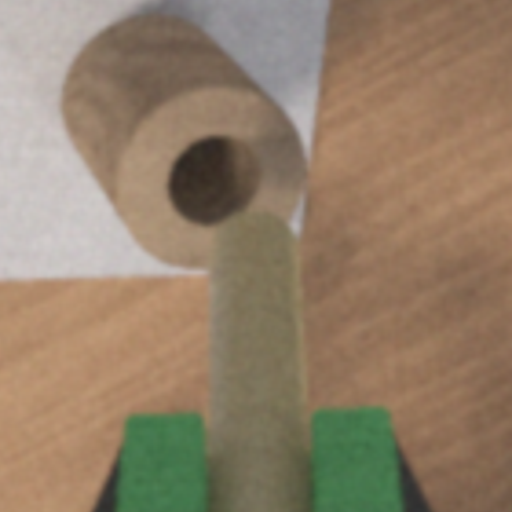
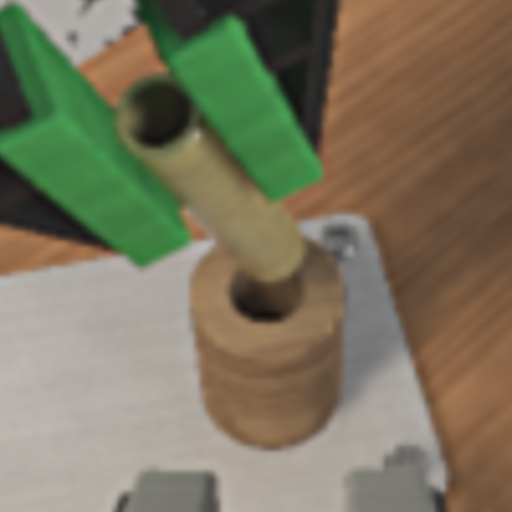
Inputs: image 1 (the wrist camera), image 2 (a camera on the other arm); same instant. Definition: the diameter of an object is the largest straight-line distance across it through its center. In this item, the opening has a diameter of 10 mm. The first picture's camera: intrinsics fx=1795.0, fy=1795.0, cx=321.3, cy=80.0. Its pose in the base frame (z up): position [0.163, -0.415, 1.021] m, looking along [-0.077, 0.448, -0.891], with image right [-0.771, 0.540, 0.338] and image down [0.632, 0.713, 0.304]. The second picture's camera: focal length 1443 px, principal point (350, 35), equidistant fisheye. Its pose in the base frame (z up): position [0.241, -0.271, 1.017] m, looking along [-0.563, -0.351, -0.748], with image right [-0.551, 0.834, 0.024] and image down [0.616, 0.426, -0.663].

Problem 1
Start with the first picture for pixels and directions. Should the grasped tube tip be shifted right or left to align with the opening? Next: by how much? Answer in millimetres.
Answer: 0 mm

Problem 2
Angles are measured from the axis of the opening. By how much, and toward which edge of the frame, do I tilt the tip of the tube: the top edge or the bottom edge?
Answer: 13° toward the bottom edge

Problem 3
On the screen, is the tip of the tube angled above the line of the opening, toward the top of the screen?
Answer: Yes

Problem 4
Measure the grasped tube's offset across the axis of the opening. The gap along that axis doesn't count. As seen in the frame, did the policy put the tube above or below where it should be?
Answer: Below

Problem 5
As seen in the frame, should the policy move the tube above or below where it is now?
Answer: Above

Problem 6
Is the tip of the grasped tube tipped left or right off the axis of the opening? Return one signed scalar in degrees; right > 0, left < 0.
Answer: 17

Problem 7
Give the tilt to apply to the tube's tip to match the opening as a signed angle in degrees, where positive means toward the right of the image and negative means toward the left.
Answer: -17°
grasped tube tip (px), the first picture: (253, 247)
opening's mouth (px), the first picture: (214, 180)
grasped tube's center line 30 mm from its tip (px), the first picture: (259, 469)
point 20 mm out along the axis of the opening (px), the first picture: (275, 257)
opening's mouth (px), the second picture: (266, 290)
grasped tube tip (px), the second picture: (270, 247)
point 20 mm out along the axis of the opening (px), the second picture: (262, 202)
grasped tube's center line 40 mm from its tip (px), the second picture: (181, 143)
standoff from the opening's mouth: 13 mm
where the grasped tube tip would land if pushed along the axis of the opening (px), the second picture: (272, 302)
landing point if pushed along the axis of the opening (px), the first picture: (215, 198)
